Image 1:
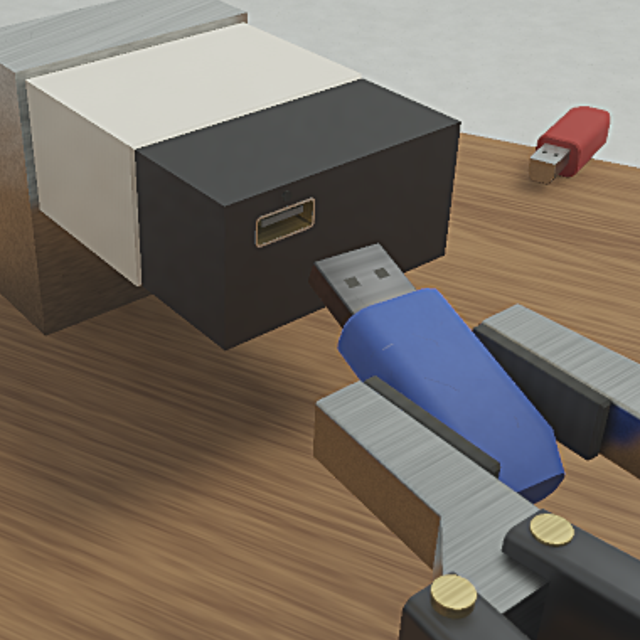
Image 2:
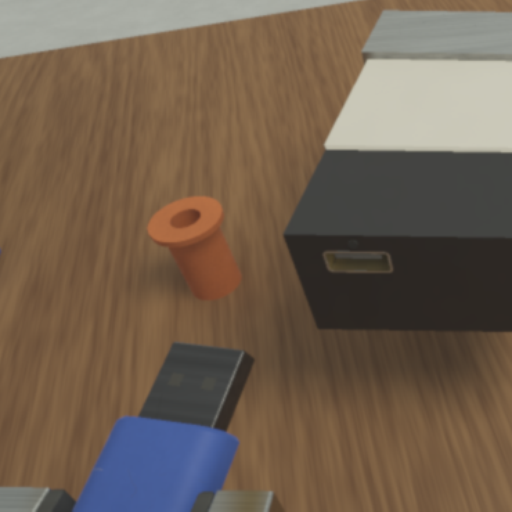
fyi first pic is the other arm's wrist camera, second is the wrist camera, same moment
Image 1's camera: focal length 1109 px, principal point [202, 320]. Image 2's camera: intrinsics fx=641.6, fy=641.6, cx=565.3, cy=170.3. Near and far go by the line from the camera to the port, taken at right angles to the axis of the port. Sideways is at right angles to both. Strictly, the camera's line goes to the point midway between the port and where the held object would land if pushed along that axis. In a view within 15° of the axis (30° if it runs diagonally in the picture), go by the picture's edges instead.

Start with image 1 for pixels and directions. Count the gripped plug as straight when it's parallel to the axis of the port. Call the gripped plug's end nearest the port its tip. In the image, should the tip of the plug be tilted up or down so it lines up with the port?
down
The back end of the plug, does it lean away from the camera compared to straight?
Yes
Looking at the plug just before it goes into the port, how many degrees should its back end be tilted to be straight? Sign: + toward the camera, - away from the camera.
+7°
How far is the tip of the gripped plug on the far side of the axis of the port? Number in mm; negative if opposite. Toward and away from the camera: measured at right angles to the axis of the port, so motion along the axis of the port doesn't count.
-17.1
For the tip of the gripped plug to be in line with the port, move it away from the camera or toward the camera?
away
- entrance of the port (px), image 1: [285, 222]
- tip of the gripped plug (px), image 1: [342, 261]
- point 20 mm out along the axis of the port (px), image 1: [360, 268]
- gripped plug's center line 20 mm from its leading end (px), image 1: [417, 358]
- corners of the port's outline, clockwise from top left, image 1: [257, 219], [313, 199], [312, 224], [257, 245]
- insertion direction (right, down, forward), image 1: [-0.58, -0.45, 0.68]
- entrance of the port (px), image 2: [358, 262]
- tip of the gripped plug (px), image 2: [215, 350]
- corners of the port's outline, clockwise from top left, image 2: [324, 252], [387, 253], [391, 271], [330, 270]
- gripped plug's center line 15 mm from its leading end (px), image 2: [172, 449]
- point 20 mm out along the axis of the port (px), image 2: [329, 342]
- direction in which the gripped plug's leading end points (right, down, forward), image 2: [0.13, -0.83, 0.55]
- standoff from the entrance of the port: 29.6 mm
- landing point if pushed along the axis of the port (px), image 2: [280, 223]
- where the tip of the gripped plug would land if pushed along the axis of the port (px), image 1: [226, 189]
